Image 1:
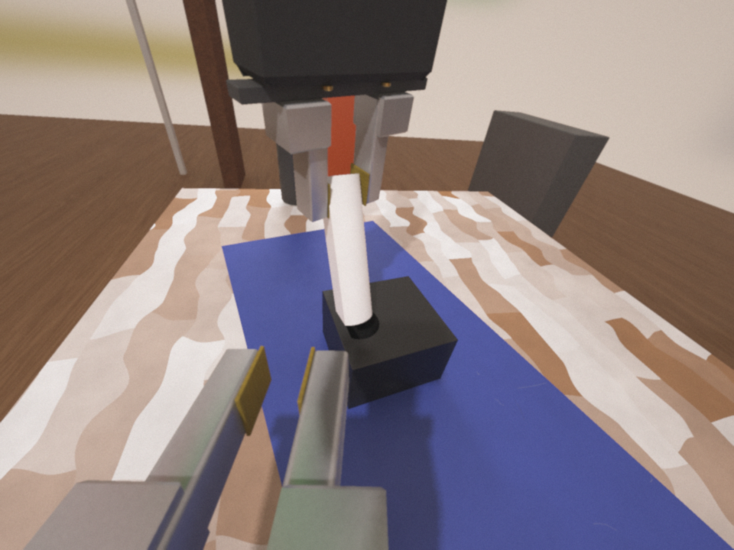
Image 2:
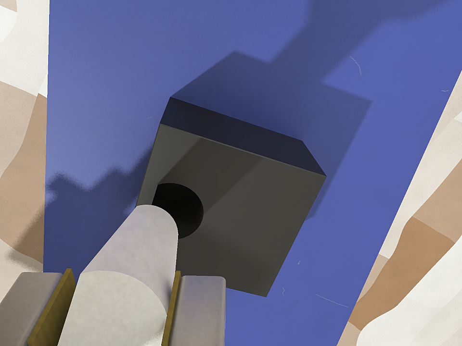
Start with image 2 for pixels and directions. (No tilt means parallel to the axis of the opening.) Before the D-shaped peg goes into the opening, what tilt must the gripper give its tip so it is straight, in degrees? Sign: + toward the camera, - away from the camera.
+21°

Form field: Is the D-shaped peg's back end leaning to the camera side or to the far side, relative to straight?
The back end leans 21° to the camera side.

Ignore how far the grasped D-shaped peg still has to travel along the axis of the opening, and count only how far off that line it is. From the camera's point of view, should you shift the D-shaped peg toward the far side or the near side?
The near side

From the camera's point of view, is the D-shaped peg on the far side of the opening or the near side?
The far side

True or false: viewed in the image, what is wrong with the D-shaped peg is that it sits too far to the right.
False

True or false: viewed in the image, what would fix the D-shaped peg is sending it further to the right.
True
